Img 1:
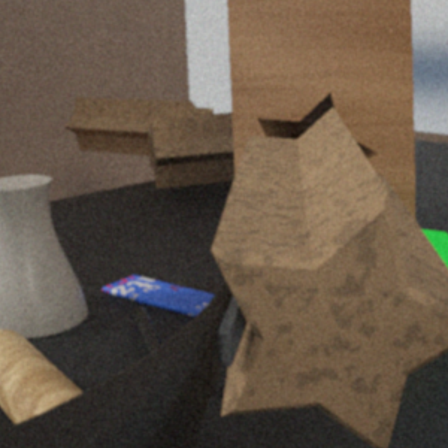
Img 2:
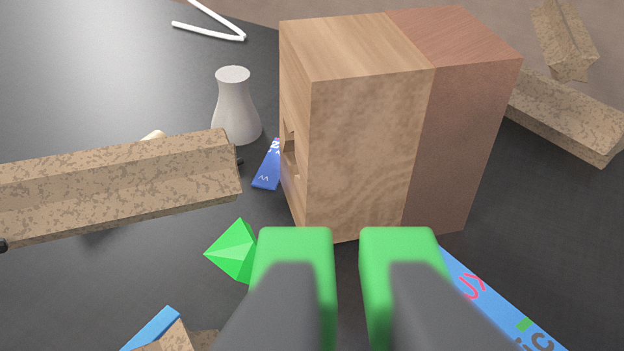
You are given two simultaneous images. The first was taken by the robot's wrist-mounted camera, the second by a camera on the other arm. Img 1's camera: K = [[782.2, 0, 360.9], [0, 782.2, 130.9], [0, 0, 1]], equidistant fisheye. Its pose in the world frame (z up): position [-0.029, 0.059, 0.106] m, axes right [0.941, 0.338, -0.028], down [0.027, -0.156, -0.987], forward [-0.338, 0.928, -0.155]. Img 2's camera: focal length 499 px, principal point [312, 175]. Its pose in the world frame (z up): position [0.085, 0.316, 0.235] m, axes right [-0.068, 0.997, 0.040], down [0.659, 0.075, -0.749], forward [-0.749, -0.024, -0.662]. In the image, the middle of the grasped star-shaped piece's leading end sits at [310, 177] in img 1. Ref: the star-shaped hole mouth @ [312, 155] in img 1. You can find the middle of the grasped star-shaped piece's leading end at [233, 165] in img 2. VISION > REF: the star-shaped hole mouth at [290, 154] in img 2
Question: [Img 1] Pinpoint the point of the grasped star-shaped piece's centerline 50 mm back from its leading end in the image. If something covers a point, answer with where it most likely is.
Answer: [317, 217]
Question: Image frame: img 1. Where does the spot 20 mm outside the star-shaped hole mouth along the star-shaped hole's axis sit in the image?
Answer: [308, 167]
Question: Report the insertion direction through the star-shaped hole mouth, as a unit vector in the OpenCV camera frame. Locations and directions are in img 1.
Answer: [0.00, -0.16, 0.99]
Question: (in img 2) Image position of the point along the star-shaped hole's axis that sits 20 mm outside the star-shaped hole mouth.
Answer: [255, 159]
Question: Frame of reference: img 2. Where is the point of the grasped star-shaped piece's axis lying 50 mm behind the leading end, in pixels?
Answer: [138, 183]
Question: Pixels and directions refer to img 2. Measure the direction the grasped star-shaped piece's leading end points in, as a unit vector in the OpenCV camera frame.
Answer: [0.93, -0.20, 0.32]
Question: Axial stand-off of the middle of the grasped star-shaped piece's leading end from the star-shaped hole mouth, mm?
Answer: 32.2 mm
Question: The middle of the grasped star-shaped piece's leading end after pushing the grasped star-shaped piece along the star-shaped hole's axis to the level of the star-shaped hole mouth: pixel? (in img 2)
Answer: [290, 156]
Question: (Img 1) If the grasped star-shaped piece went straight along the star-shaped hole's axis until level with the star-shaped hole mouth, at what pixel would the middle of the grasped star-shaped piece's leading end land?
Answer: [316, 157]
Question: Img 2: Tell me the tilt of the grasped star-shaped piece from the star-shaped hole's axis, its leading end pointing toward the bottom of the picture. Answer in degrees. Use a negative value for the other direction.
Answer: -3
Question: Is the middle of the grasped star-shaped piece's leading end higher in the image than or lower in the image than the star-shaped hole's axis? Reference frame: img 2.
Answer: lower
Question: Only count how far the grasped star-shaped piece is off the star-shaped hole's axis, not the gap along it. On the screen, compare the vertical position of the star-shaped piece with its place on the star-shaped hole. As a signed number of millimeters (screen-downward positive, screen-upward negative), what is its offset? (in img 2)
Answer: +1.5 mm
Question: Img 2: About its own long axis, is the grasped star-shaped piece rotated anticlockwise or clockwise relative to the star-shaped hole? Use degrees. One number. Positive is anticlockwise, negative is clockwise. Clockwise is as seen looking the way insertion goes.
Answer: -2
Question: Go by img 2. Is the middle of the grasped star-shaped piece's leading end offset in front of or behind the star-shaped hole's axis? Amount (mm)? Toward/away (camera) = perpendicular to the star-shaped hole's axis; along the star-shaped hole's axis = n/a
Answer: in front, 0.6 mm
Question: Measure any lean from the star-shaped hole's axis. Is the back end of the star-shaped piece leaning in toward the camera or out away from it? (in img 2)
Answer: toward
